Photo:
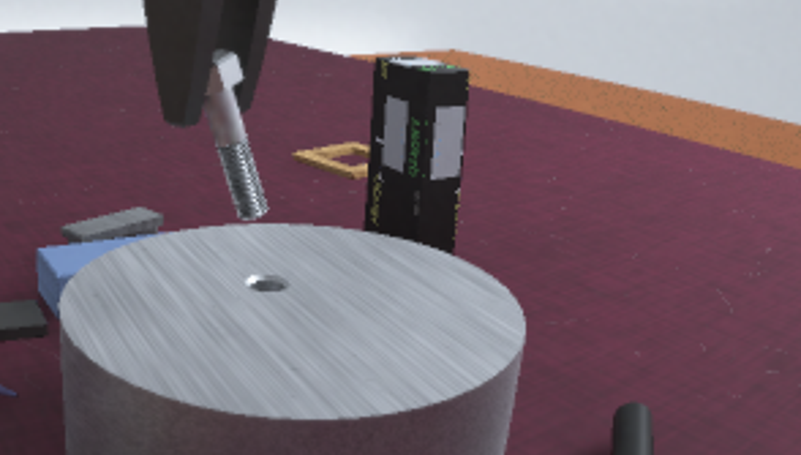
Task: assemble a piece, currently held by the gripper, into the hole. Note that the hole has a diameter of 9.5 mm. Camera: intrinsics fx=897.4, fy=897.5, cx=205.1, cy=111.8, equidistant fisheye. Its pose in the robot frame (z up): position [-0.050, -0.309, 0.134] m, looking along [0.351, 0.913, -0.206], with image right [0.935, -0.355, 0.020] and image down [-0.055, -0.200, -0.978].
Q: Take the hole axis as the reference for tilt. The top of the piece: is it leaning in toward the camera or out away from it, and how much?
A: In toward the camera, 6.9 degrees

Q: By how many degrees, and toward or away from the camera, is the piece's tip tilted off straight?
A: 6.9 degrees, away from the camera.

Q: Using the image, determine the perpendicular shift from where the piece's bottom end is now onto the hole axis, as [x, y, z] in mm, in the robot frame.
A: [6.7, 4.1, 0.0]

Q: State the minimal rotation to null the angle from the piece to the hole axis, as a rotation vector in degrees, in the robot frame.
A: [1, 19, 0]

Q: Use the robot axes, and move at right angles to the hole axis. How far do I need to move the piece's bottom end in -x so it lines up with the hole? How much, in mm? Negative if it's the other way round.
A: -6.7

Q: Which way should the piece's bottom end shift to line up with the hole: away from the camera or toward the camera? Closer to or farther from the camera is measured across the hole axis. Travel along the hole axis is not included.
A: Away

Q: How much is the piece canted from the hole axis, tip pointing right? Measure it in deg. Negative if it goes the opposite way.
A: 17.3

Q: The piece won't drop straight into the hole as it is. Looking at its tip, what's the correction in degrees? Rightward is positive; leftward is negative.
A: -17.3°

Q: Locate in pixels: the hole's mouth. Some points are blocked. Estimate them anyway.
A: [267, 283]

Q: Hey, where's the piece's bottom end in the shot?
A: [253, 213]

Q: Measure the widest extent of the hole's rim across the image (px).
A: 36 px

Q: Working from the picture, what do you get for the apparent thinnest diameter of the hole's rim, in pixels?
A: 14 px

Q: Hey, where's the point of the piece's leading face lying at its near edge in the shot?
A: [253, 219]

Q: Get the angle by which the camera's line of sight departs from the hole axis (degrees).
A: 67.3°

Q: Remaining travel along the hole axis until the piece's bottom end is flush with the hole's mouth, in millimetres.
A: 21.4 mm

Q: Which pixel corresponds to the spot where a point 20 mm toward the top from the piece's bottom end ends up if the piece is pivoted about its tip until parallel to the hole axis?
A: [256, 134]

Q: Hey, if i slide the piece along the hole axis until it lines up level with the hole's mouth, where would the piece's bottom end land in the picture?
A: [250, 292]

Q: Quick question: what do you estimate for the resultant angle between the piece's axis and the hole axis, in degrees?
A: 18.6°
